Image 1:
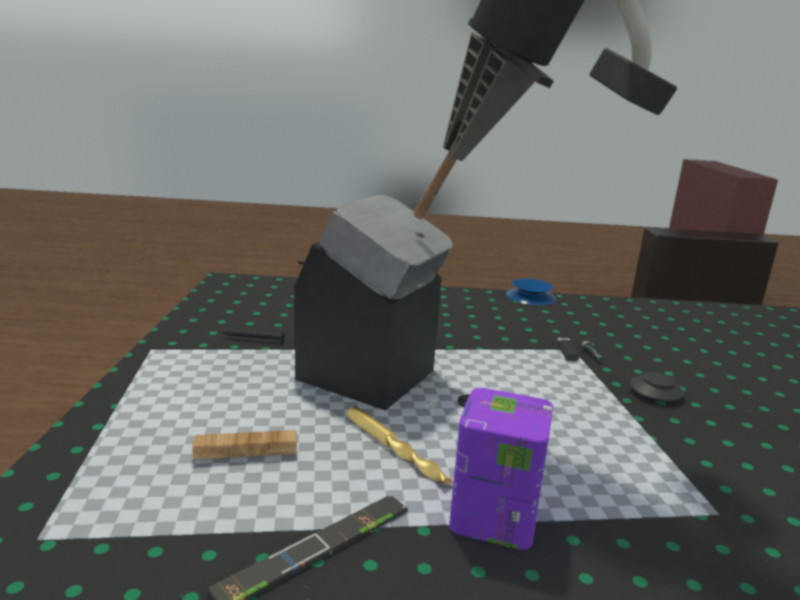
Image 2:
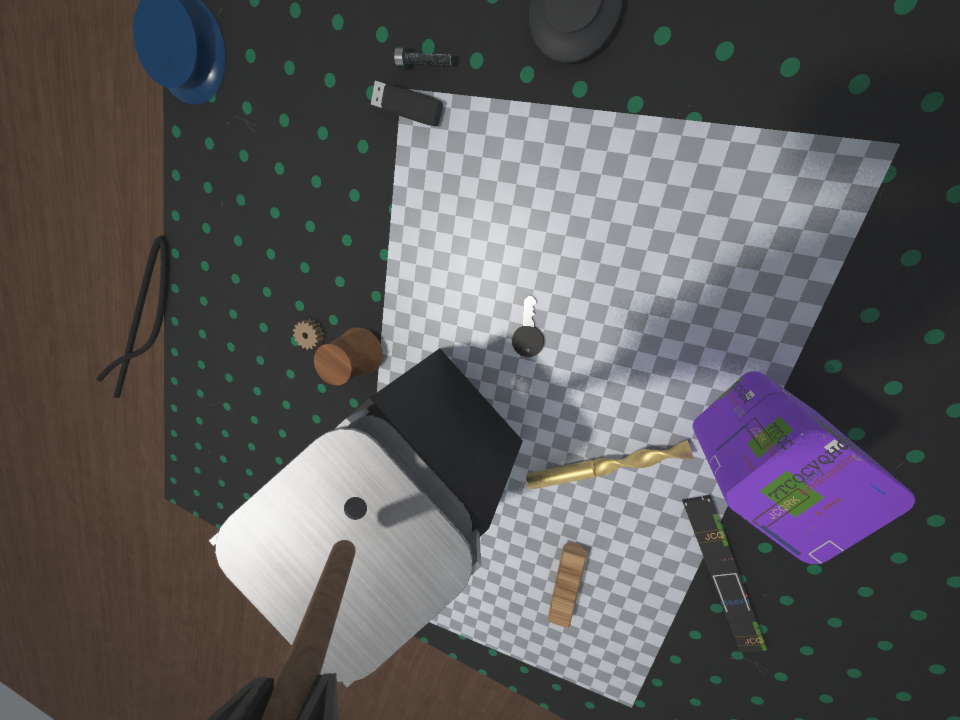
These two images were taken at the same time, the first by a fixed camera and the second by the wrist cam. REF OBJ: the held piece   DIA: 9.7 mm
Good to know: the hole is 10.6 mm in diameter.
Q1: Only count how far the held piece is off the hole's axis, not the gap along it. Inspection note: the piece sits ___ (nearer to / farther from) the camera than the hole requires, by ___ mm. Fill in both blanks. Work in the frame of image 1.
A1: Nearer to, 5 mm
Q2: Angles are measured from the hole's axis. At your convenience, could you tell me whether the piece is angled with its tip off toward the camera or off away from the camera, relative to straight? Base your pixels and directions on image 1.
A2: Away
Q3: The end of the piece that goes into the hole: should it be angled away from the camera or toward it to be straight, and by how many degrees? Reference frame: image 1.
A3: Toward the camera, 7°
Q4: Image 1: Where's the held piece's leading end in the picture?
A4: (418, 215)
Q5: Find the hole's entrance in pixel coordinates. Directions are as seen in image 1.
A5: (419, 234)
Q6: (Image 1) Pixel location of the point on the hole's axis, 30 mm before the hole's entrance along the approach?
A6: (434, 207)
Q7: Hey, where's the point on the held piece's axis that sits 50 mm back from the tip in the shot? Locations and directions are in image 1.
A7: (444, 171)
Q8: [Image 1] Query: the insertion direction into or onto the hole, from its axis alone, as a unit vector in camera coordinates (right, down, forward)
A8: [-0.41, 0.76, 0.50]
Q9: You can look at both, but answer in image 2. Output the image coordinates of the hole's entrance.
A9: (355, 508)
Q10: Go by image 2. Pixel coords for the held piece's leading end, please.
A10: (343, 551)
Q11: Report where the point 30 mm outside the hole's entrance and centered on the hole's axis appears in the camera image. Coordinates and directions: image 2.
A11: (333, 539)
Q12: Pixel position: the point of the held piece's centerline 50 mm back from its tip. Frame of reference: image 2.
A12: (312, 640)
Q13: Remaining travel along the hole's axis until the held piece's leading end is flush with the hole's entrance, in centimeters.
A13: 1.8 cm
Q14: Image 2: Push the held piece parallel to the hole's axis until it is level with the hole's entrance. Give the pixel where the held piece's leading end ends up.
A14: (355, 531)
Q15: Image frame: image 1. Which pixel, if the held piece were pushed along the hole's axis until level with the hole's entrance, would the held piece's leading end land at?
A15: (409, 232)
